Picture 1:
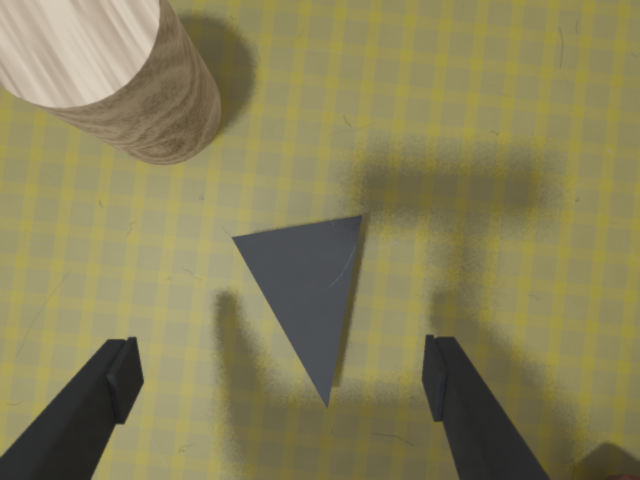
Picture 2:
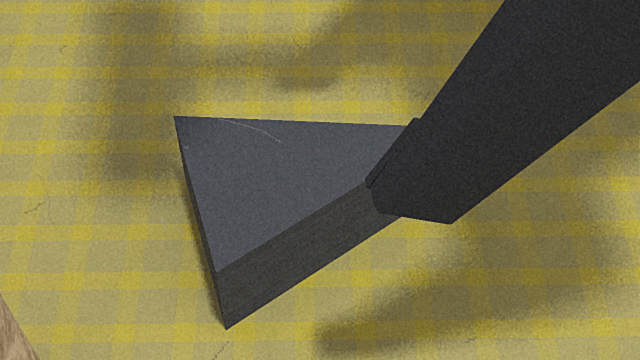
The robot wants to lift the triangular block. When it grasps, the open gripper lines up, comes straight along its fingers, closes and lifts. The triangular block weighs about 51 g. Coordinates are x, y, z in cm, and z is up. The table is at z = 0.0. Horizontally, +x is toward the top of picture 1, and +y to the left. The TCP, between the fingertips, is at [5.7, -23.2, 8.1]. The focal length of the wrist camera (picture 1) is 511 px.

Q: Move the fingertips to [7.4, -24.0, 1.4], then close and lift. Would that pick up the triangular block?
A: Yes

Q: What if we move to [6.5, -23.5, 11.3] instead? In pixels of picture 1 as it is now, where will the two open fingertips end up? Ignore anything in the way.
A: [106, 353] and [466, 350]

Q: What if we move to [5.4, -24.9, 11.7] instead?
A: [162, 407] and [534, 403]
